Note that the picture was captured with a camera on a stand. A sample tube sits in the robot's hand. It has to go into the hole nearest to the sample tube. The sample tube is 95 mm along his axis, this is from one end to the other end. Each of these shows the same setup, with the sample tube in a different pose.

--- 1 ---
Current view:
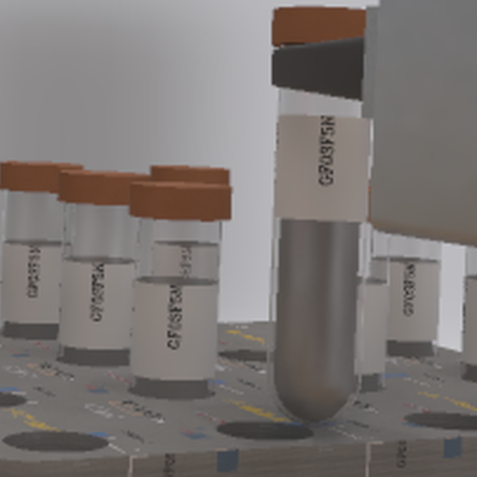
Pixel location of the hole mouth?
(264, 430)

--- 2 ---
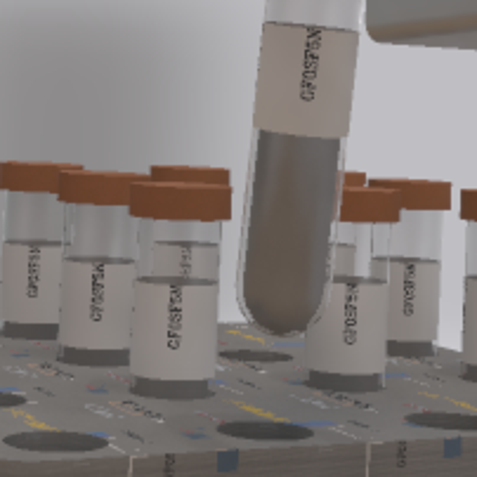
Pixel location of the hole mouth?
(264, 430)

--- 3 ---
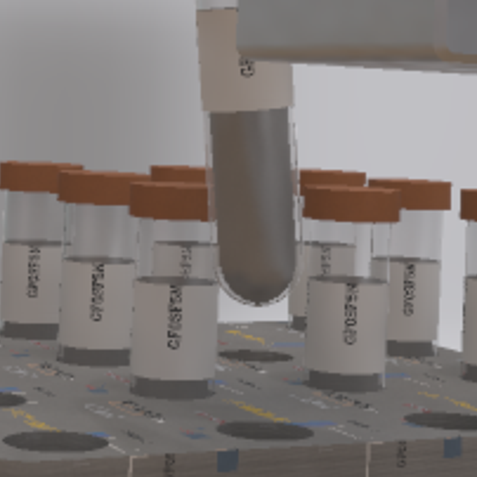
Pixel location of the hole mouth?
(264, 430)

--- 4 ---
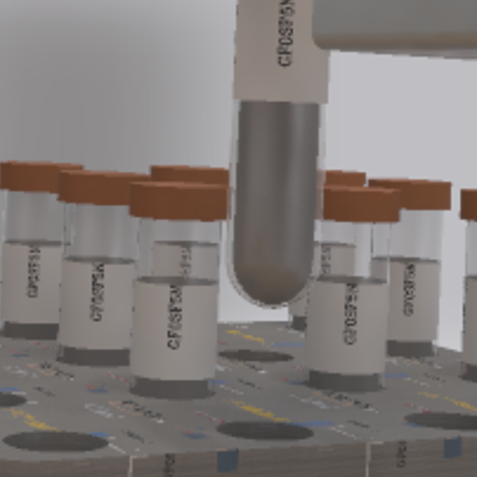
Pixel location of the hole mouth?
(264, 430)

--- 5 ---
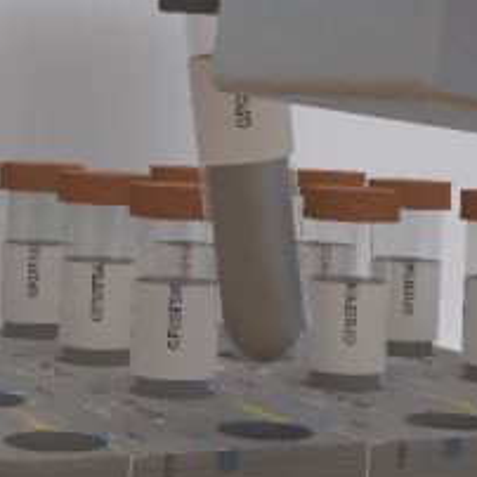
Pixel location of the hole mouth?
(264, 430)

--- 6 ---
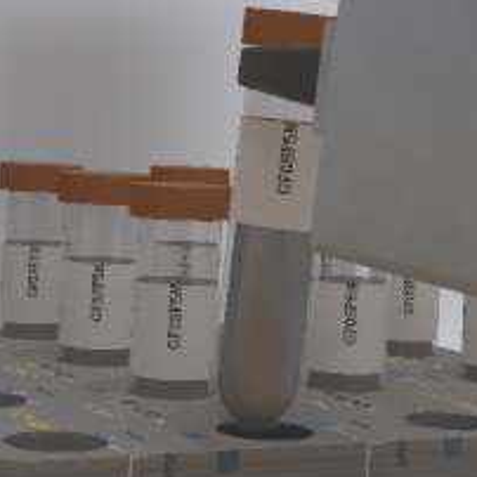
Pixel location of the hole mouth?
(264, 430)

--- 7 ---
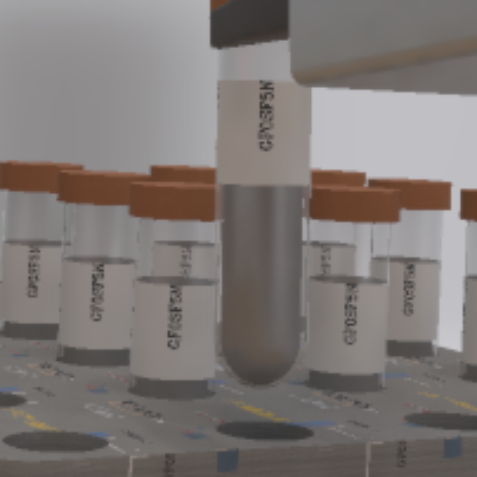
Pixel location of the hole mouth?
(264, 430)

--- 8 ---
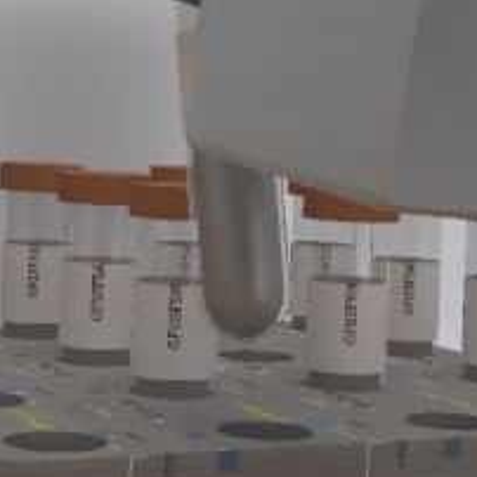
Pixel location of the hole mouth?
(264, 430)
